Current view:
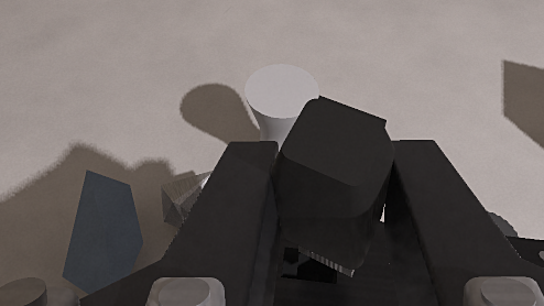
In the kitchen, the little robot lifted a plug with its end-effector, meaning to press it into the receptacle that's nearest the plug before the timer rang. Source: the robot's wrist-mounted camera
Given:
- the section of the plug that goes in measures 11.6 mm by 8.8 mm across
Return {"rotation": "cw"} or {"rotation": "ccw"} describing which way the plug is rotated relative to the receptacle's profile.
{"rotation": "cw"}
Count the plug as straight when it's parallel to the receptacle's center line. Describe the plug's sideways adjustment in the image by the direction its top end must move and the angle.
Right, 3.4°
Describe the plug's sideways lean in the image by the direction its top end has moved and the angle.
Left, 3.4°
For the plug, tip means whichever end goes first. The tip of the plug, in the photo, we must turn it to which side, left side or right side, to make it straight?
left
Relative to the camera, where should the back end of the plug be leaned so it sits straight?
Away from the camera
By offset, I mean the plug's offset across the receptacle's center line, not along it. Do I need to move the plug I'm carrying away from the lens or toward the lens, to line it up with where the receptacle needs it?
I need to move it away from the lens.
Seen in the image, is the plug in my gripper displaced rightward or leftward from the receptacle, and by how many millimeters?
Rightward, 4 mm
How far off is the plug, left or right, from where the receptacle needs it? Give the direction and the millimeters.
4 mm right
